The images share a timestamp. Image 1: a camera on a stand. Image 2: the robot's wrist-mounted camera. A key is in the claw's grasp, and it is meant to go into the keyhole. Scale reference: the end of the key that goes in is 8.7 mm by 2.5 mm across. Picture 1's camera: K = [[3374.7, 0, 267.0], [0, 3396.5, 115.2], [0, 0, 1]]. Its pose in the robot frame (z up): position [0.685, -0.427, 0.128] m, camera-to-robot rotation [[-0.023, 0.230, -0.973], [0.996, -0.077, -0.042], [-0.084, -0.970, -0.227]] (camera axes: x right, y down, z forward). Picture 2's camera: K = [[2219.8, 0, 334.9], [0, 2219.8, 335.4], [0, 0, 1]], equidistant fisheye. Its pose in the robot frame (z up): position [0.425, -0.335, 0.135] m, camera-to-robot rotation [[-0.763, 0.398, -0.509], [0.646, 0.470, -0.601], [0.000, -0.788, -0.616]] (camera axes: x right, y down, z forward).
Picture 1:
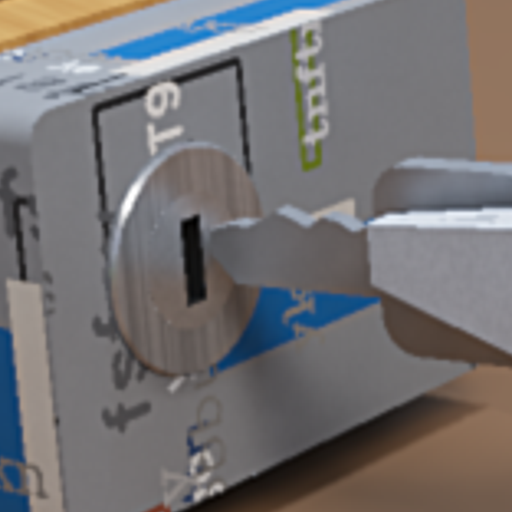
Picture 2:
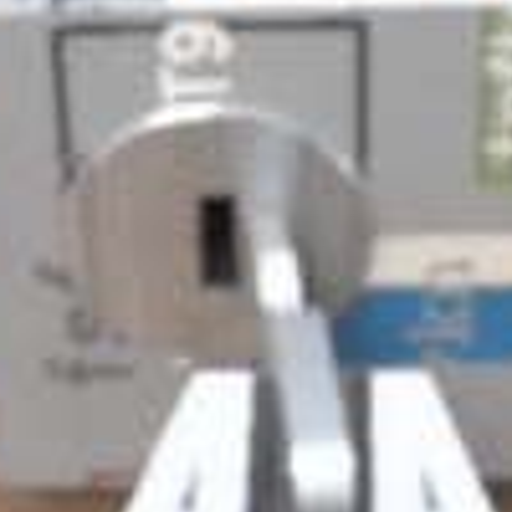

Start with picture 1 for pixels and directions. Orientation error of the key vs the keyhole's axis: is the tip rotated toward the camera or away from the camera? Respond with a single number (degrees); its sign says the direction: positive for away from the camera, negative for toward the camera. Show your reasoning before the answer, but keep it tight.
Tip at (217, 239)
10 mm back along its center line: (293, 246)
If it were straight, that would be at (288, 249)
The difference has a component of 4.7 px away from the camera
At about 5.97 px/mm, that's 4.7 / 5.97 = 0.8 mm
Its rear end leans asin(0.8 / 10) = 5° that way, so its tip points toward the camera
So: -5

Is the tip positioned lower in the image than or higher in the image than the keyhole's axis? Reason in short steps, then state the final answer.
Tip at (217, 239), keyhole at (193, 260)
Gap along the axis ≈ 0.3 mm
Pushed straight in, it lands at (215, 238)
Its miss has a component of 24.5 px up in the image
Scale that way ≈ 9.44 px/mm
Offset = 24.5 / 9.44 = 2.6 mm
So: higher

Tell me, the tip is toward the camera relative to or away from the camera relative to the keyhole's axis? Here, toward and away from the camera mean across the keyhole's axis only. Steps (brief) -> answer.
Picture 1: tip at (217, 239), keyhole at (193, 260)
Picture 2: tip at (265, 229), keyhole at (218, 242)
Let g be the gap along the axis, d the offset away from picture 1's camera, and s the offset downward in picture 1
s ≈ -2.6 mm
In picture 1 it looks 2.2 mm out along the axis: 0.76 g + 0.65 d = 2.2
In picture 2 it looks 3.7 mm across the axis (right is positive): 0.95 d - 0.3 s = 3.7
Solving: g = 0.3 mm, d = 3.1 mm
So: away

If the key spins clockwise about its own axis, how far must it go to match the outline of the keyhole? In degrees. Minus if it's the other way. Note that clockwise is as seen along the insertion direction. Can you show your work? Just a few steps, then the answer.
Across its tip, its midline runs from (215, 227) to (218, 250)
Matched to the keyhole, that would run from (215, 227) to (218, 250)
So it's rolled about 0°
So: 0

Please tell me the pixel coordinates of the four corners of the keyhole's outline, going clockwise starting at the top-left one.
(179, 221), (199, 213), (207, 299), (187, 307)

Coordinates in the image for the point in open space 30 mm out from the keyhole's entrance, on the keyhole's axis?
(417, 293)

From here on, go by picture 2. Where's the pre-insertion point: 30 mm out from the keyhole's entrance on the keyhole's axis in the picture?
(214, 496)

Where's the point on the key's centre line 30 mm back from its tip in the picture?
(306, 478)

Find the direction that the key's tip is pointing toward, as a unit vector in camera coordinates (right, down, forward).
[-0.12, -0.60, 0.79]

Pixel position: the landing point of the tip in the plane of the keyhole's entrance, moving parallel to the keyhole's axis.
(265, 227)

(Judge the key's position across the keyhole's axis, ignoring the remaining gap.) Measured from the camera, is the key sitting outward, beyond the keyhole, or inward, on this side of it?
Inward

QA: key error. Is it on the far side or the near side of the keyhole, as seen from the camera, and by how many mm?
Near side, 1.5 mm

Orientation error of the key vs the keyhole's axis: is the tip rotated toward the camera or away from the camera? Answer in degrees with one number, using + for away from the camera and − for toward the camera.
1
